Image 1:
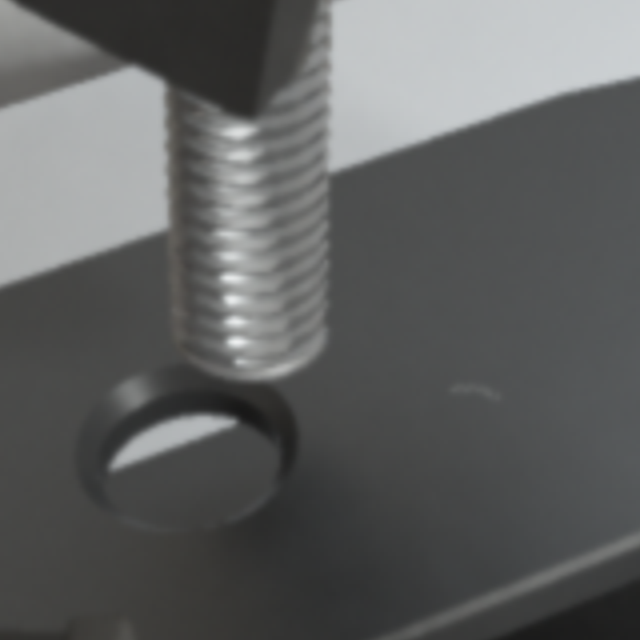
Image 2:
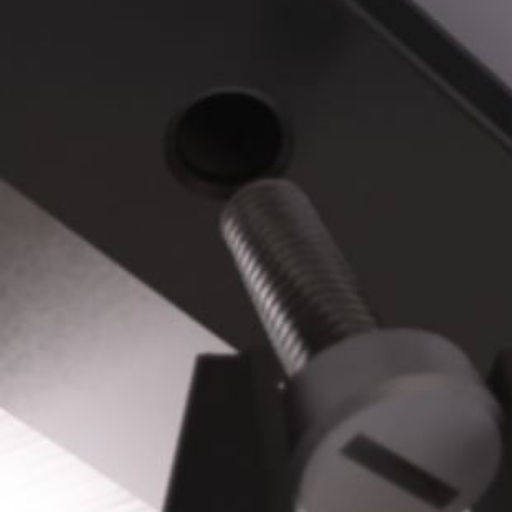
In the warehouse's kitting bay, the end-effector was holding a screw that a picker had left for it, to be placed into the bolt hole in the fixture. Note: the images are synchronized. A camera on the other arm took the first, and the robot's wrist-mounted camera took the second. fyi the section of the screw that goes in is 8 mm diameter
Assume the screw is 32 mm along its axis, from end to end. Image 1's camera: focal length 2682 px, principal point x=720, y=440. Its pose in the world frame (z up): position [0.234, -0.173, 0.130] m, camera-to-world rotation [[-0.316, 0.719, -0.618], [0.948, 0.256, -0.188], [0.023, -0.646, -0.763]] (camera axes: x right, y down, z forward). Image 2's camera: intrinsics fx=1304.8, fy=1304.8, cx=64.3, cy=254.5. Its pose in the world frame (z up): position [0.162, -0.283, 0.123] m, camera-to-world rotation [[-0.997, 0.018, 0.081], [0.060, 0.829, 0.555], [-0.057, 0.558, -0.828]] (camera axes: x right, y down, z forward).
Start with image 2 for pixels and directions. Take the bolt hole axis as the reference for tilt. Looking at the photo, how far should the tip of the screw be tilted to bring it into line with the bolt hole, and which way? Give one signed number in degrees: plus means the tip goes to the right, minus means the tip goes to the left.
12.2°

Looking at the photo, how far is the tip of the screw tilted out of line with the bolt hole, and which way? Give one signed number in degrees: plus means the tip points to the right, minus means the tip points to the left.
-12.2°

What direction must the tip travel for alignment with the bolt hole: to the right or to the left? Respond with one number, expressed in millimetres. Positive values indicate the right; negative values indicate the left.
-2.3

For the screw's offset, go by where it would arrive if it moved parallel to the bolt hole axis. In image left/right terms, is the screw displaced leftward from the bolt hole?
No

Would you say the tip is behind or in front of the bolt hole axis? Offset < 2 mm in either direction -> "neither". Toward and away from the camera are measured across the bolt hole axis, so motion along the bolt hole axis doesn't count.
behind

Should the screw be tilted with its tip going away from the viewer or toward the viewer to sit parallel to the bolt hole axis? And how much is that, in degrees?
2.2° away

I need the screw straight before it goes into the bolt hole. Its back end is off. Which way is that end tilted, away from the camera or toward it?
Away from the camera.
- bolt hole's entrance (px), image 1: x=187, y=445
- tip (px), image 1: x=249, y=337
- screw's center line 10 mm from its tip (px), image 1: x=248, y=171
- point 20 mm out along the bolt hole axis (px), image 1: x=132, y=170
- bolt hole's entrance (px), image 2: x=229, y=145
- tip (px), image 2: x=263, y=216
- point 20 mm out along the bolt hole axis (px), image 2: x=241, y=274
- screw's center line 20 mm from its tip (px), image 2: x=341, y=361
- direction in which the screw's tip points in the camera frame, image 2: [-0.16, -0.55, 0.82]
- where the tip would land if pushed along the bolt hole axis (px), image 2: x=258, y=175
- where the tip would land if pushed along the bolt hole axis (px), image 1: x=263, y=424

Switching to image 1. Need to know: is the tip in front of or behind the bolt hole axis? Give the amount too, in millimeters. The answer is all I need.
0.5 mm behind
